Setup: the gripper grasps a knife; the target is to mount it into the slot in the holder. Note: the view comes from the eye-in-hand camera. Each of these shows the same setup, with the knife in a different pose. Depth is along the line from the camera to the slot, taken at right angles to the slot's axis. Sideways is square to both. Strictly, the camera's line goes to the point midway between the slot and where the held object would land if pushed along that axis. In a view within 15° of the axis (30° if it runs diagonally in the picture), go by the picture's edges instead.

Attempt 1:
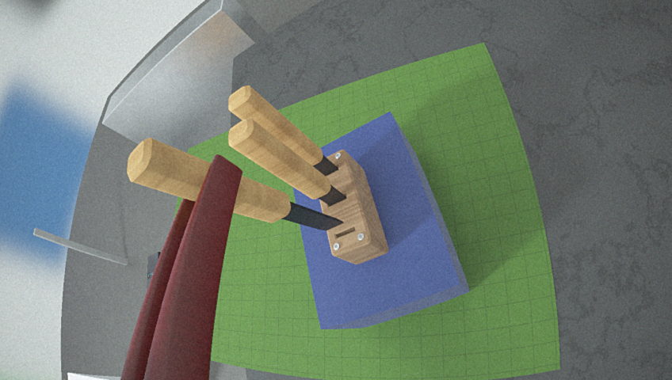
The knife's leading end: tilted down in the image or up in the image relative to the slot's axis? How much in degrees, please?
6° up
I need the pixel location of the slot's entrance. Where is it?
(344, 232)
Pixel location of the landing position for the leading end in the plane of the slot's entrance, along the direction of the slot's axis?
(345, 231)
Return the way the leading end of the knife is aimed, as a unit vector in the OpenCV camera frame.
[0.51, 0.27, 0.82]

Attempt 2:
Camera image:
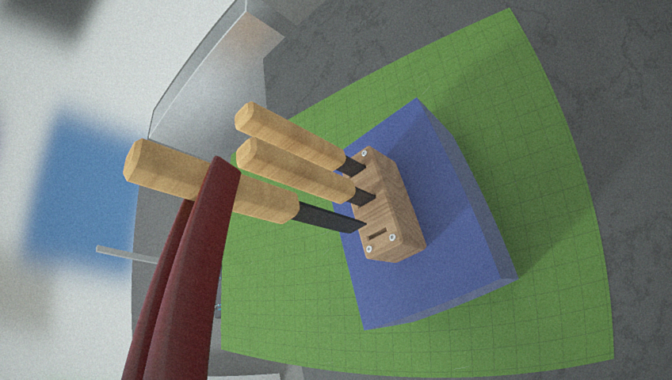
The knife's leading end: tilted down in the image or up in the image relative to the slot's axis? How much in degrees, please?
0°
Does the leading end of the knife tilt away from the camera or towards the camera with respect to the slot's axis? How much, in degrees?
0°
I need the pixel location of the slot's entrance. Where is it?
(376, 233)
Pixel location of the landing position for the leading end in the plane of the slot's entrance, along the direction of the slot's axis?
(376, 233)
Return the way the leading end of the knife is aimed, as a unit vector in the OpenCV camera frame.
[0.66, 0.27, 0.70]

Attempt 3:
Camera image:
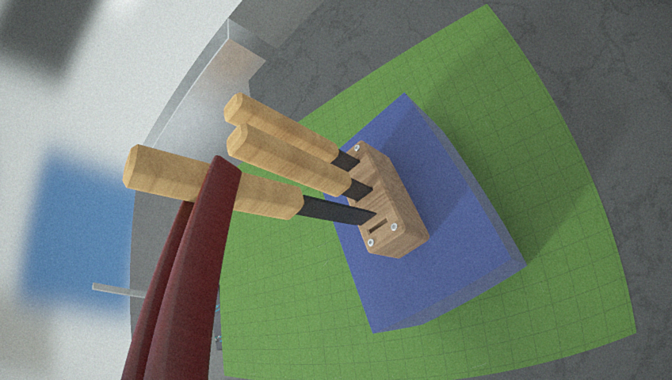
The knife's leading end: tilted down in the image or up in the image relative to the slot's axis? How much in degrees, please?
5° up
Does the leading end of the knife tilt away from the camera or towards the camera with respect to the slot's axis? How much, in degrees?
3° towards
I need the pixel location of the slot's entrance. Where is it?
(377, 225)
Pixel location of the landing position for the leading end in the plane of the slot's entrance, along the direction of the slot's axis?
(380, 223)
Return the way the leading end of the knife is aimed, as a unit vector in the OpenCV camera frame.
[0.71, 0.21, 0.67]

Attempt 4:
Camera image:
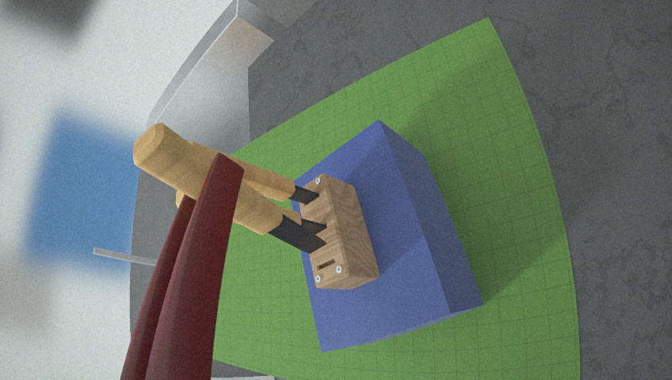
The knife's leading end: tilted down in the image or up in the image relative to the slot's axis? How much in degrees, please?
9° down
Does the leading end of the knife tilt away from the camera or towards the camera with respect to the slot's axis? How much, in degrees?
16° away
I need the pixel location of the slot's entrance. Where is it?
(325, 263)
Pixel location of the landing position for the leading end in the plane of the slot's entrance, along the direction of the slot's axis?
(327, 250)
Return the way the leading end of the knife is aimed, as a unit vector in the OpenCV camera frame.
[0.40, 0.42, 0.81]

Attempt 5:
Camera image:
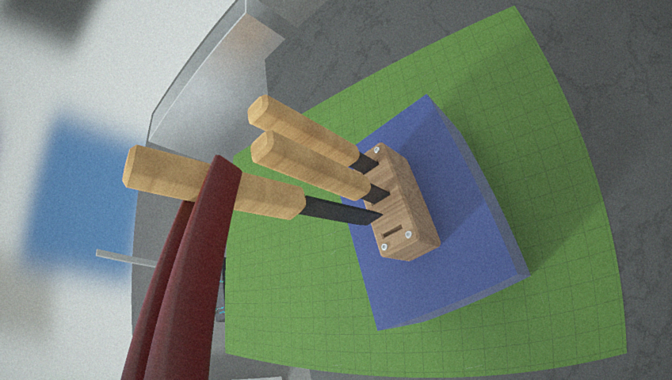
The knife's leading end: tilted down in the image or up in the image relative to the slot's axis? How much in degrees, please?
5° up
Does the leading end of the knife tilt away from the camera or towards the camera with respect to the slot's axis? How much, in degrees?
6° towards
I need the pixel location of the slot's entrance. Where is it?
(391, 230)
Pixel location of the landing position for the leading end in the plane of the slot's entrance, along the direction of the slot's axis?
(394, 226)
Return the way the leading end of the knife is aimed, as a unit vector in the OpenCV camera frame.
[0.75, 0.21, 0.63]

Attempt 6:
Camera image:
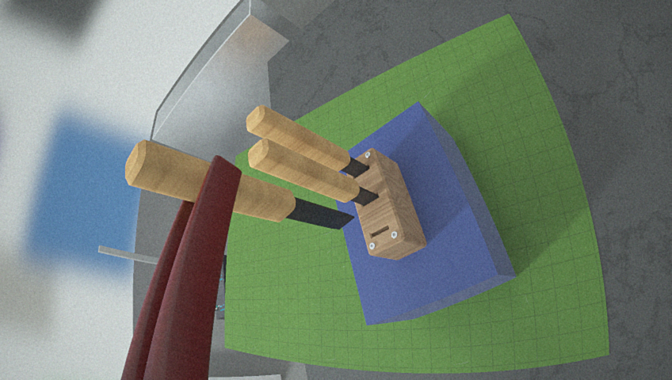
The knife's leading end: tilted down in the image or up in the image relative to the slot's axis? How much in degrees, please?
1° up
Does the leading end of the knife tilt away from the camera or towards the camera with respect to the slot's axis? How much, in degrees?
6° away
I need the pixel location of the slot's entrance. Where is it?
(379, 231)
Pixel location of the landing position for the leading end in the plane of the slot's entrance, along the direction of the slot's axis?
(373, 231)
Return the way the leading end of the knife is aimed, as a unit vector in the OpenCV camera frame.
[0.58, 0.24, 0.77]

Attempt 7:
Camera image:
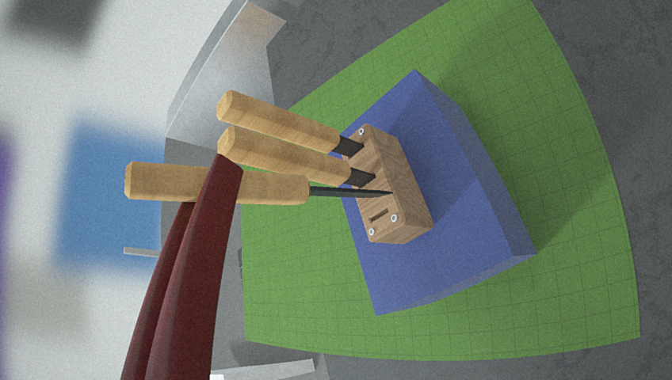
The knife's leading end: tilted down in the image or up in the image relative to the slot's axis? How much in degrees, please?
7° up
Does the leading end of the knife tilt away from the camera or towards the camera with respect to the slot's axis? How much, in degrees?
5° towards
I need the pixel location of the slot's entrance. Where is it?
(378, 214)
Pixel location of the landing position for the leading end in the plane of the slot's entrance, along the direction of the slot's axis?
(395, 197)
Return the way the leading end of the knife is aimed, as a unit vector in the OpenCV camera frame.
[0.80, 0.06, 0.60]

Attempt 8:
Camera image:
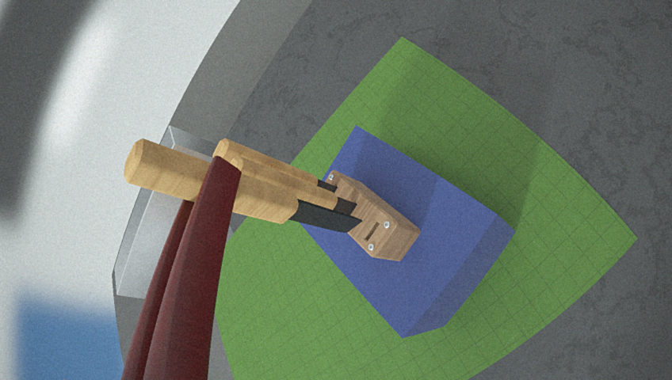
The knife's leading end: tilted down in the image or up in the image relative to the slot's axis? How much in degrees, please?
0°
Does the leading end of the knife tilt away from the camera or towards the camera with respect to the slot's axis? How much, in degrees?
2° away
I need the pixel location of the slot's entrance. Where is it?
(371, 230)
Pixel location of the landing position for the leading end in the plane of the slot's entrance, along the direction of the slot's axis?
(376, 232)
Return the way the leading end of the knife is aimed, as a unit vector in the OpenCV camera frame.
[0.63, 0.26, 0.73]
